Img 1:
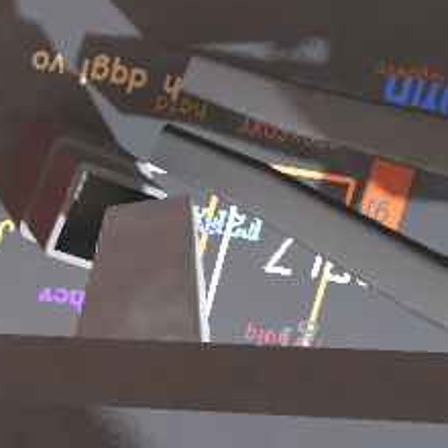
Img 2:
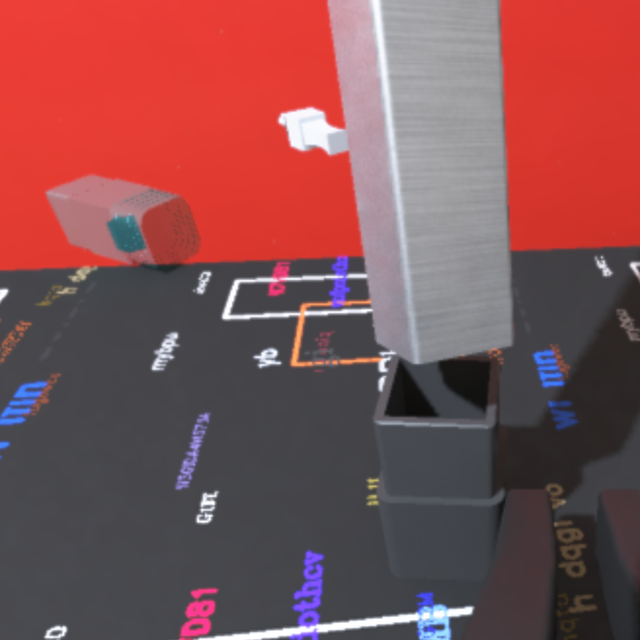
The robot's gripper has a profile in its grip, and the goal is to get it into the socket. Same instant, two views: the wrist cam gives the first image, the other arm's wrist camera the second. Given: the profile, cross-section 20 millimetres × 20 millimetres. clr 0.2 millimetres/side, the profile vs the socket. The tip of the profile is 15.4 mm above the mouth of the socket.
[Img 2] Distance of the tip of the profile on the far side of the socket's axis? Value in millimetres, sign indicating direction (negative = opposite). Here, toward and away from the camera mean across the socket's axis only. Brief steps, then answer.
Img 2: tip at (443, 342), socket at (440, 387)
Img 1: tip at (154, 242), socket at (106, 223)
Let g be the gap along the axis, d the offset away from img 2's camera, and s the offset to the right in img 2
s ≈ 1.2 mm
In img 2 it looks 8.1 mm out along the axis: 0.8 g + 0.6 d = 8.1
In img 1 it looks 10.6 mm out along the axis: 0.38 g - 0.77 d - 0.51 s = 10.6
Solving: g = 15.4 mm, d = -7.0 mm
So: -7.0

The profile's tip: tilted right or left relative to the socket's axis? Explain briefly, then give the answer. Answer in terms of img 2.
Tip at (443, 342)
50 mm back along its center line: (413, 12)
If it were straight, that would be at (424, 9)
The difference has a component of 11.6 px left
At about 7.24 px/mm, that's 11.6 / 7.24 = 1.6 mm
Its back end leans asin(1.6 / 50) = 2° that way, so its tip points right
So: right

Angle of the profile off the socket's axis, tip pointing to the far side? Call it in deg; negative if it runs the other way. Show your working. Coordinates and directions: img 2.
If it were straight, the profile would be seen about 57° from end-on
It's seen about 75° from end-on
Its back end leans 75 - 57 = 18° to the far side, so its tip points to the near side
So: -18

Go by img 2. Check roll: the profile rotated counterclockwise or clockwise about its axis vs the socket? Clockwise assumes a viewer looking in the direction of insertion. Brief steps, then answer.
Across its tip, its midline runs from (393, 352) to (490, 333)
Matched to the socket, that would run from (390, 344) to (497, 340)
So it's rolled about 32° counterclockwise
So: counterclockwise
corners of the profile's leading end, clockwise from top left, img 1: (104, 207), (191, 193), (204, 277), (118, 289)
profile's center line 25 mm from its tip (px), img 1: (152, 271)
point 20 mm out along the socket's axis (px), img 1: (129, 247)
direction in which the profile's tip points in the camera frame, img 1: [0.16, -0.28, 0.95]
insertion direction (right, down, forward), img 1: [-0.16, -0.32, 0.93]
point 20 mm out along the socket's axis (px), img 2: (434, 301)
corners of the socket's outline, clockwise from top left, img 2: (399, 357), (490, 361), (486, 419), (383, 416)
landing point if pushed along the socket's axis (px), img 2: (447, 407)
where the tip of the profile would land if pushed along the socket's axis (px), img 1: (135, 224)
